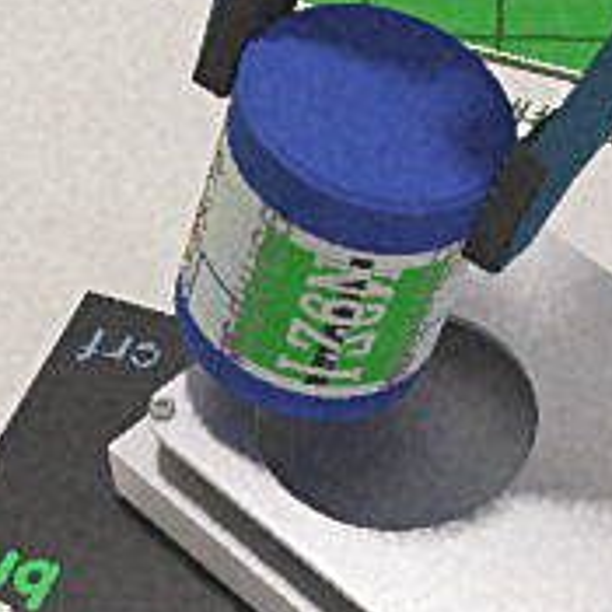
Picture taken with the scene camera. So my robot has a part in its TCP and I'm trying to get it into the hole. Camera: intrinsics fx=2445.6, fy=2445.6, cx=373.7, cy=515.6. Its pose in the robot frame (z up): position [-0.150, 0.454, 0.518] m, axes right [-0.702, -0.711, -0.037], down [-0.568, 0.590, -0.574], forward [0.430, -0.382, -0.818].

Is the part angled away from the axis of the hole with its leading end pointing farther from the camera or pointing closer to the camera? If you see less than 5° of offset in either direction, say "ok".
ok

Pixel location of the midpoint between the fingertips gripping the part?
[363, 158]

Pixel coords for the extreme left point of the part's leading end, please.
[180, 307]

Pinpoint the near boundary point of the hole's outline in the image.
[406, 530]

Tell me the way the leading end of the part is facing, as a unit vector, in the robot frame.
[0.19, 0.23, -0.96]

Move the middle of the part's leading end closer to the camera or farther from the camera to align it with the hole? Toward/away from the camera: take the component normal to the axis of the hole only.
Closer

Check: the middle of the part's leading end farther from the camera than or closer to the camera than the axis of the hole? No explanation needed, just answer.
Farther

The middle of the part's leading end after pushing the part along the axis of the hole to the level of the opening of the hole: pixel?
[303, 349]

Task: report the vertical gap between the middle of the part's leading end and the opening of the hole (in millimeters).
11.1 mm

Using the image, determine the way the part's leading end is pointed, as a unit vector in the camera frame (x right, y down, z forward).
[-0.26, 0.58, 0.78]

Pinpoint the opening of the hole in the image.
[396, 414]

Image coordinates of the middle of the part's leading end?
[301, 321]

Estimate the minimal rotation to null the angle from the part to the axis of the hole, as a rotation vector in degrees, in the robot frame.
[-13, 11, 0]

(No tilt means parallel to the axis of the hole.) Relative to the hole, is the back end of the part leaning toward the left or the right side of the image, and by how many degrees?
Toward the right side, 17 degrees

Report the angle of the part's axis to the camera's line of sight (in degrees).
43°
